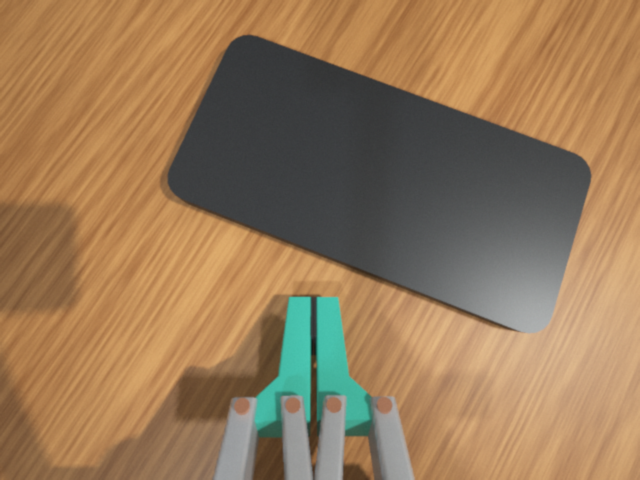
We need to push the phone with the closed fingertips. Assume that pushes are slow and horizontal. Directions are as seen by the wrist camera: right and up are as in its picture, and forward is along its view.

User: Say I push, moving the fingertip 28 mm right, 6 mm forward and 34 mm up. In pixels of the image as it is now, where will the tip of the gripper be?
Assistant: (383, 220)

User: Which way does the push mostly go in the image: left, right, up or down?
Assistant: up

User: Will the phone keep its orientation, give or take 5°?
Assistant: No

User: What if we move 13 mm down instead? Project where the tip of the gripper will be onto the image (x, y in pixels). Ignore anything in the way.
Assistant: (313, 340)

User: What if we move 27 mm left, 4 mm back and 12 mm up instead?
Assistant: (244, 277)

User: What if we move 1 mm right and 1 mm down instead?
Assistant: (317, 309)
